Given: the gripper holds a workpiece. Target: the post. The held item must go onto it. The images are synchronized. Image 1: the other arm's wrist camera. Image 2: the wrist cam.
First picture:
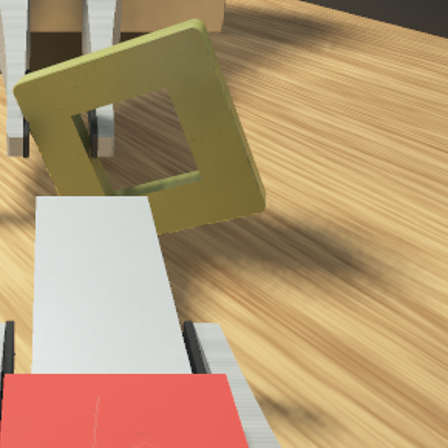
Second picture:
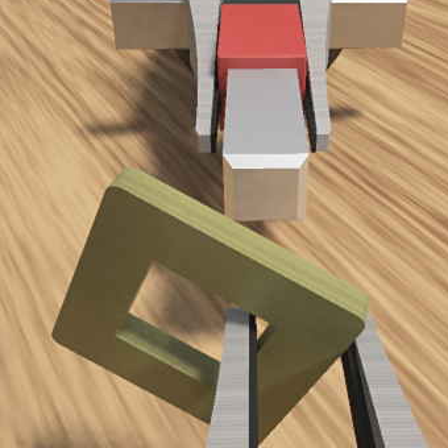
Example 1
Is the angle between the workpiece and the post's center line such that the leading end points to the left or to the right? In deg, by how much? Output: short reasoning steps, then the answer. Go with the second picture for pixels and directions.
Leading end at (202, 307)
10 mm back along its center line: (178, 358)
If it were straight, that would be at (198, 360)
The difference has a component of 19.8 px to the left
At about 6.92 px/mm, that's 19.8 / 6.92 = 2.9 mm
Its back end leans asin(2.9 / 10) = 17° that way, so its leading end points to the right
So: 17 degrees right

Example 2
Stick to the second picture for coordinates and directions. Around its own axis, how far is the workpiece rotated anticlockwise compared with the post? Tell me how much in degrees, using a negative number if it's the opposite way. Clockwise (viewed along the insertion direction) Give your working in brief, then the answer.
Across its leading end, its midline runs from (91, 247) to (312, 366)
Matched to the post, that would run from (89, 282) to (326, 334)
So it's rolled about 24° clockwise
So: -24

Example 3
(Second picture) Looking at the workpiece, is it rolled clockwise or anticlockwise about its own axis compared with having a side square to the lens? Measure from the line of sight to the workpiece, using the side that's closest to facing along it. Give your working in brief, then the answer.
Across its leading end, its midline runs from (91, 247) to (312, 366)
Square to the camera, that would run from (89, 253) to (316, 362)
So it's rolled about 4° clockwise
So: clockwise

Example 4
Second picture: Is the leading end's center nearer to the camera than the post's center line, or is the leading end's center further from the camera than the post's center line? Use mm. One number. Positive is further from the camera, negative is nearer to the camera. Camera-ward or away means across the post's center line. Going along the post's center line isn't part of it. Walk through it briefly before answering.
The second picture: leading end at (202, 307), post at (265, 194)
The first picture: leading end at (136, 147), post at (89, 236)
Let g be the gap along the axis, d the offset away from the second picture's camera, and s the offset to the right in the second picture
s ≈ -10.8 mm
In the second picture it looks 17.4 mm out along the axis: 0.61 g + 0.79 d + 0.06 s = 17.4
In the first picture it looks 16.2 mm out along the axis: 0.55 g - 0.84 d + 0.06 s = 16.2
Solving: g = 30.1 mm, d = -0.4 mm
So: -0.4

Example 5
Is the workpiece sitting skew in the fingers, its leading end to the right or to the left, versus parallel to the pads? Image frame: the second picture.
right

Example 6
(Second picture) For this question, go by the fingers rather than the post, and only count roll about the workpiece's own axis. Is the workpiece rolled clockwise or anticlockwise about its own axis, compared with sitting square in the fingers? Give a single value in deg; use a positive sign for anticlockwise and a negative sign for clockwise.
-24
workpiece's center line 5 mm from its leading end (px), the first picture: (140, 137)
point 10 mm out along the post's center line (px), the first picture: (86, 203)
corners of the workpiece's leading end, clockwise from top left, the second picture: (125, 160), (375, 295), (263, 423), (64, 316)
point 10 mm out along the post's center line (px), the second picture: (267, 227)
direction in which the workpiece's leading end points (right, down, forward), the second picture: [0.27, -0.51, 0.82]
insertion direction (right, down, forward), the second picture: [-0.02, -0.53, 0.85]
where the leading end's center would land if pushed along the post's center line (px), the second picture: (211, 191)
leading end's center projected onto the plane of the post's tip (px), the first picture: (157, 231)
